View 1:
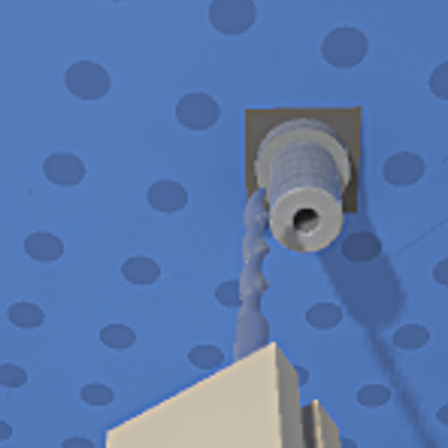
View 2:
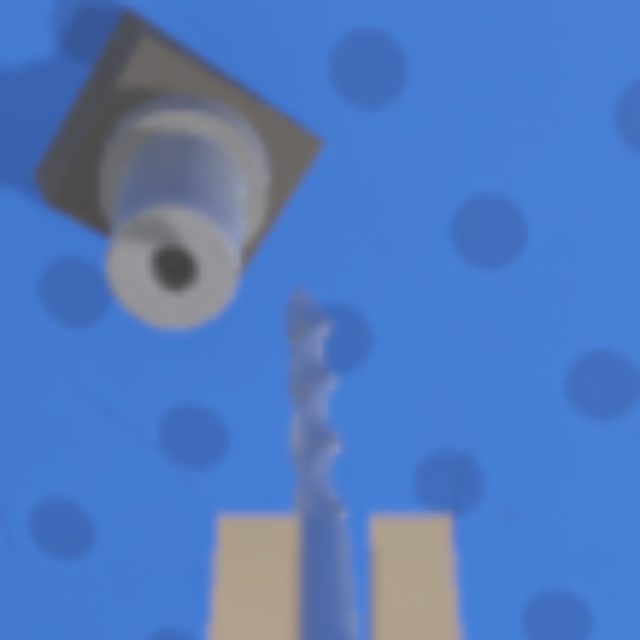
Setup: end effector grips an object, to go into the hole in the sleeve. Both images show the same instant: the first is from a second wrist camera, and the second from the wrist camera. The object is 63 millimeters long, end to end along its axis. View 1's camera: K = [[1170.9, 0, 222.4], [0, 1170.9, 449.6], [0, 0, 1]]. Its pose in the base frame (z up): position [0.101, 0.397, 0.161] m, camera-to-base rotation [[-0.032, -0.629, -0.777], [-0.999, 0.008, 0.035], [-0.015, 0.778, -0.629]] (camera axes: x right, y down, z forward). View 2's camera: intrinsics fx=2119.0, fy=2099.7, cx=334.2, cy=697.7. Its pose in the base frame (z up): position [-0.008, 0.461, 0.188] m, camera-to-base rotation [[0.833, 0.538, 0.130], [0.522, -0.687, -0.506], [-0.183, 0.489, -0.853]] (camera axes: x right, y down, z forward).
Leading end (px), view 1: (258, 197)
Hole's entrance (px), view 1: (306, 221)
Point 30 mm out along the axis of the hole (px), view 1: (314, 329)
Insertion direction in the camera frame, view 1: [0.02, -0.62, 0.78]
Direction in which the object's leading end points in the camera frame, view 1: [0.04, -0.60, 0.80]
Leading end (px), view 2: (307, 306)
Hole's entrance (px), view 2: (171, 270)
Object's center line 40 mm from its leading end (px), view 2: (324, 579)
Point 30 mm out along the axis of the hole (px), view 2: (145, 448)
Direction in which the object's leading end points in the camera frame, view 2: [-0.04, -0.59, 0.81]
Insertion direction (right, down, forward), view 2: [0.00, -0.59, 0.81]
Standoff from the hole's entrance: 9.8 mm
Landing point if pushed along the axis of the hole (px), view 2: (308, 254)
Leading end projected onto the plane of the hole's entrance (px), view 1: (258, 167)

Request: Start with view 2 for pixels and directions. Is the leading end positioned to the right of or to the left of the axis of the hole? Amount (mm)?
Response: Right, 11.2 mm

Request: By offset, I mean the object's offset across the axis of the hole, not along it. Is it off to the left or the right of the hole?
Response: right

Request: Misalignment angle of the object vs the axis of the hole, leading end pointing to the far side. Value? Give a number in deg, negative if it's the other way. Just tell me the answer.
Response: 0

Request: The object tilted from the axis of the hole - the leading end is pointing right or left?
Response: Left

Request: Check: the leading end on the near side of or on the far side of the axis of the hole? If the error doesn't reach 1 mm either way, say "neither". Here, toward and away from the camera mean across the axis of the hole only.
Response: Near side

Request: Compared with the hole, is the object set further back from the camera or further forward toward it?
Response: Further forward

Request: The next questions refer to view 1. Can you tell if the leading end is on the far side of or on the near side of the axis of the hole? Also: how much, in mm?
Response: Near side, 9.3 mm

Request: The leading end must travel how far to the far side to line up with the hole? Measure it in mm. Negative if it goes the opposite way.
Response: +9.3

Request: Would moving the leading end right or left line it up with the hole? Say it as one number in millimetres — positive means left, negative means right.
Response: -6.9

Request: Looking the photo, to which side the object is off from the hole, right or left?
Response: Left
